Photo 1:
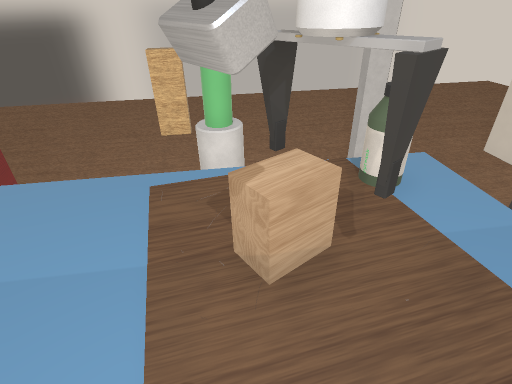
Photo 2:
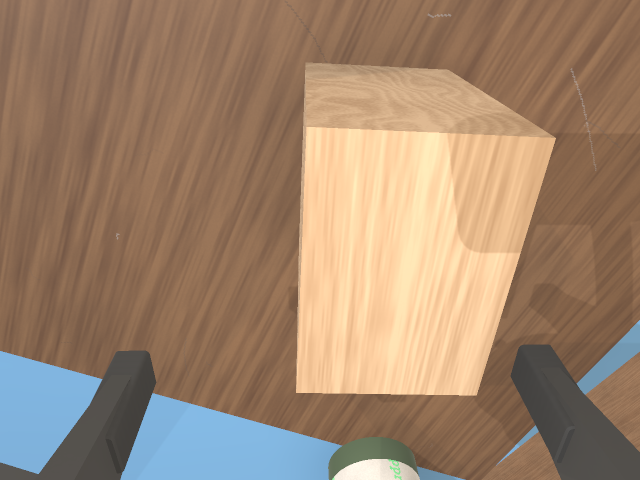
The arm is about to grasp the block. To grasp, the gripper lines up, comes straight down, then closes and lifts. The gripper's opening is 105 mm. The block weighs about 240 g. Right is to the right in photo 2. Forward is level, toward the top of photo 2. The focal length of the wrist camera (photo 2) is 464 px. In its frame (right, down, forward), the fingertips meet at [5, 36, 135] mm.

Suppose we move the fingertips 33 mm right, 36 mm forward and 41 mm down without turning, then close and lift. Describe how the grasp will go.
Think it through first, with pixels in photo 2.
Open fingertips: [272, 193] and [586, 191]
Their height above the table: 47 mm
Way in: clear.
The fingers overlap it by 41 mm from their tips.
Width at the pads: 56 mm
Once gripped, the pads press on it head-on.
Weight: about 240 g
Center of mass: [381, 210], 8 mm horizontally from the middle of where it's gripped
The pads can hold that.
Answer: It's held firmly, and lifts cleanly.

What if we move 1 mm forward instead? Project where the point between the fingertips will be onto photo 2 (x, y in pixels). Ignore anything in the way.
[335, 360]

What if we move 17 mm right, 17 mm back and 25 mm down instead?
[378, 348]

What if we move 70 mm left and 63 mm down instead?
[153, 255]

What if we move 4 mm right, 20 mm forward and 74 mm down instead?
[336, 196]
